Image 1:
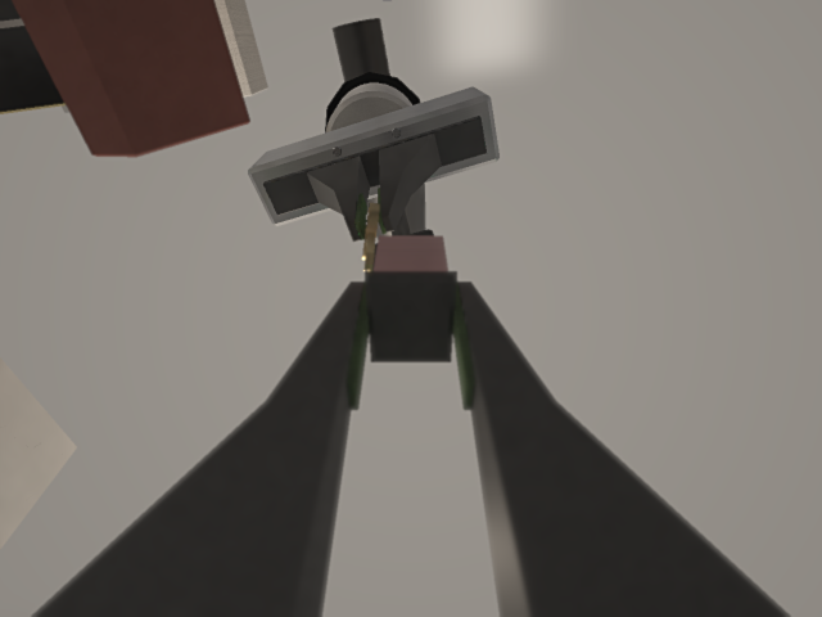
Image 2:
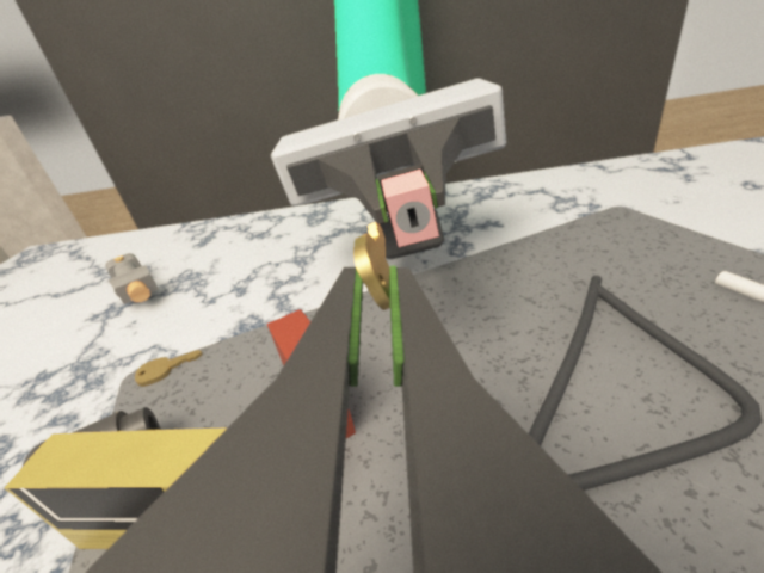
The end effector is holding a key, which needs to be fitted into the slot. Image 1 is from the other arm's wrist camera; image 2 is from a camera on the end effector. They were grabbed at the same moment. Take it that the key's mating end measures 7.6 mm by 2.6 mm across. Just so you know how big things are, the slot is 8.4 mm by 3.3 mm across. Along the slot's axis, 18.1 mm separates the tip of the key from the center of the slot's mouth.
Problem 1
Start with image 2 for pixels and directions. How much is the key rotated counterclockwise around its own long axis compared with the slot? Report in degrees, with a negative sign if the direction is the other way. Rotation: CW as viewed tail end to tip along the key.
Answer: 11

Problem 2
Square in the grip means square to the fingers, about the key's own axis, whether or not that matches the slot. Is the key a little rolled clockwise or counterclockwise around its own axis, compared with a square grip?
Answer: Counterclockwise

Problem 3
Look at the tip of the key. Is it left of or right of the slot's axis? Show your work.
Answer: Tip at [376, 227], slot at [413, 217]
Gap along the axis ≈ 18.1 mm
Pushed straight in, it lands at [373, 207]
Its miss has a component of 35.6 px left
Scale that way ≈ 2.61 px/mm
Offset = 35.6 / 2.61 = 13.6 mm
So: Left

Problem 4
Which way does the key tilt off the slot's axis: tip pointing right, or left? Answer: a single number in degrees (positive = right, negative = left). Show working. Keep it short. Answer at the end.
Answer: Tip at [376, 227]
30 mm back along its center line: [376, 273]
If it were straight, that would be at [382, 272]
The difference has a component of 6.3 px left
At about 3.61 px/mm, that's 6.3 / 3.61 = 1.7 mm
Its tail end leans asin(1.7 / 30) = 3° that way, so its tip points right
So: 3

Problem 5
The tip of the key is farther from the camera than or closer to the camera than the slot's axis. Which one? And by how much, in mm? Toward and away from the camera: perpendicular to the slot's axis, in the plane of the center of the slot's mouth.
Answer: Closer, 8.1 mm

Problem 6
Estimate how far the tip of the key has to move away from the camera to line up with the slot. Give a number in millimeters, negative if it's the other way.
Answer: 8.1
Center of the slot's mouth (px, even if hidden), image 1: [410, 272]
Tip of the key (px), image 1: [368, 267]
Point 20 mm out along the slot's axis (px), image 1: [410, 240]
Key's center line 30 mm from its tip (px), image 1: [370, 230]
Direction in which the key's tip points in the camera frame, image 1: [0.06, 0.55, -0.83]
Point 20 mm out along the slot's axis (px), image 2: [420, 240]
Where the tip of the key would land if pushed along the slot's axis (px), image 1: [363, 298]

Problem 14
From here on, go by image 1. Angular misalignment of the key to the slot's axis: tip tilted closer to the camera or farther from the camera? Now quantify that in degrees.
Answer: Closer, 1°
